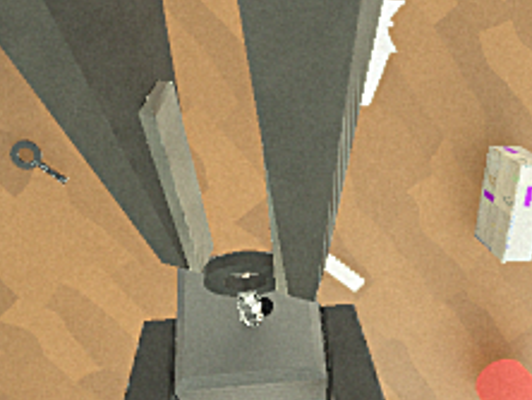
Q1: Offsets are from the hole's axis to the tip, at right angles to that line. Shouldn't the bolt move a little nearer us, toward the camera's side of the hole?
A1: No

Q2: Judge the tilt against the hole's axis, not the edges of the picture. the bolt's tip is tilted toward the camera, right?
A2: no

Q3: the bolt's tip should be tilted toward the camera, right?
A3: yes

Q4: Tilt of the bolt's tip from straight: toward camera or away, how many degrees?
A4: Away, 6°

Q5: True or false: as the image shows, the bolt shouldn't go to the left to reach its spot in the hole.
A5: True

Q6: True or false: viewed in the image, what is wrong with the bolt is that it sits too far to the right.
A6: False

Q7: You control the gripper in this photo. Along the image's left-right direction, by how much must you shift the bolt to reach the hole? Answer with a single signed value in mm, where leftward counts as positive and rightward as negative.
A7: -2.3 mm
